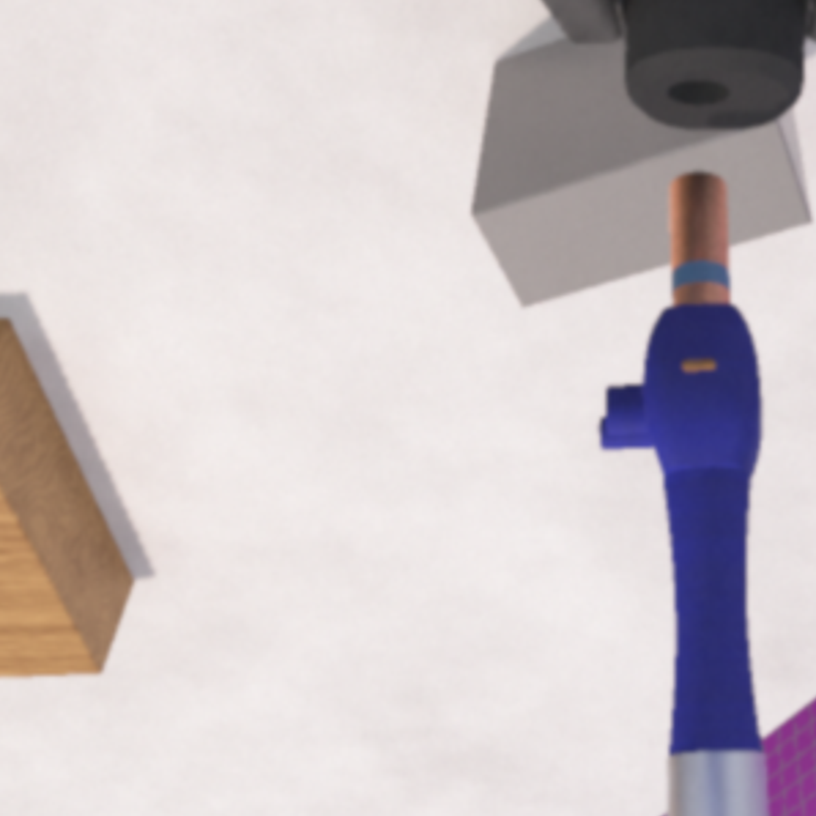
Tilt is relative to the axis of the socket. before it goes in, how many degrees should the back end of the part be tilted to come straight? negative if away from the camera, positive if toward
-11°
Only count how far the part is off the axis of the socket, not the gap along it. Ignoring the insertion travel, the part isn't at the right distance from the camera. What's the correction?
Bring it closer to the camera.
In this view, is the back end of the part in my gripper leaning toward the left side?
No
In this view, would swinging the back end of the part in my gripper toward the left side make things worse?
No
